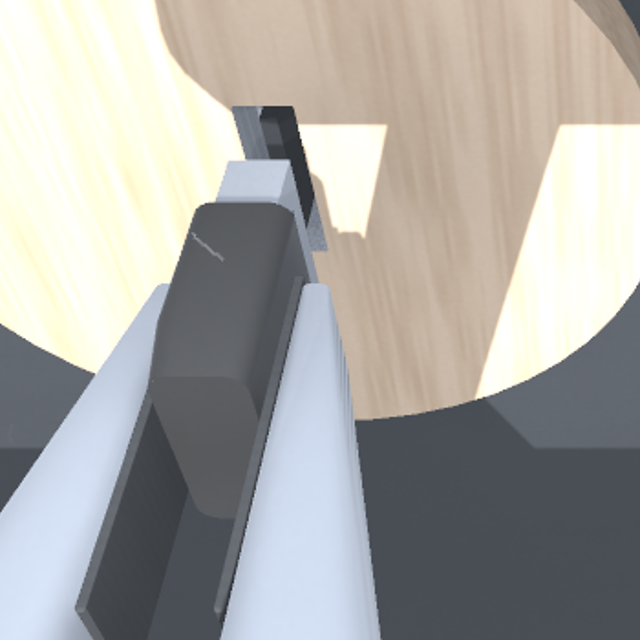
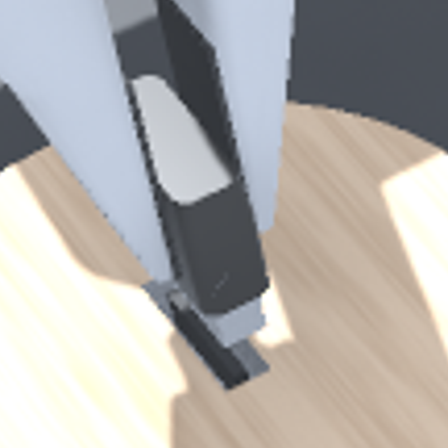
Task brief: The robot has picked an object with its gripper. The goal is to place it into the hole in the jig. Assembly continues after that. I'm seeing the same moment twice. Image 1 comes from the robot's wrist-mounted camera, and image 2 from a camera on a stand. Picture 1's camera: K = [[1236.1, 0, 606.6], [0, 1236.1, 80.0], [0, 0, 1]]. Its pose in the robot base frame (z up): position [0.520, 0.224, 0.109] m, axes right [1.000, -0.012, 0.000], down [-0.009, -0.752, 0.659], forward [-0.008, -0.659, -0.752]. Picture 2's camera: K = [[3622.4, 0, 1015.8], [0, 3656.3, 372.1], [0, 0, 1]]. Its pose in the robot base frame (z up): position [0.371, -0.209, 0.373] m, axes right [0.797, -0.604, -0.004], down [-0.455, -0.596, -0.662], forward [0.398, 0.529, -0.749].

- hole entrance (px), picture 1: (282, 183)
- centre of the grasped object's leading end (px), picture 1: (279, 234)
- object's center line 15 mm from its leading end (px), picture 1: (249, 344)
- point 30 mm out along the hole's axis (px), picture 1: (221, 404)
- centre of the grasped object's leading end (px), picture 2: (203, 284)
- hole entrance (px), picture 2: (205, 327)
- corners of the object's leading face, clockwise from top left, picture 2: (140, 243), (183, 222), (268, 327), (224, 349)
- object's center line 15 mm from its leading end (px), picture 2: (184, 206)
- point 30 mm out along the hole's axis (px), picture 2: (165, 169)
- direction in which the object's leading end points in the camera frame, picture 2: [0.00, 0.66, 0.75]
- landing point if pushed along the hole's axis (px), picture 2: (213, 324)
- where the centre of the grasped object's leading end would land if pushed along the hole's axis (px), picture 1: (292, 184)

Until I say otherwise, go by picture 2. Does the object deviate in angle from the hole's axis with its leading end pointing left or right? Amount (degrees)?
0.0 deg

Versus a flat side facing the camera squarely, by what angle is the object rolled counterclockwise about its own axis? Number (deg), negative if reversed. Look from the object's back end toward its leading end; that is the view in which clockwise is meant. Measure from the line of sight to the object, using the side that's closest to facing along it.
18.0

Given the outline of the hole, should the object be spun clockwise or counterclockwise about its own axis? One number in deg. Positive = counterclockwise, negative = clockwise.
0.7

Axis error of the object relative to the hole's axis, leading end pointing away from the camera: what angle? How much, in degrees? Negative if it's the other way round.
0.0
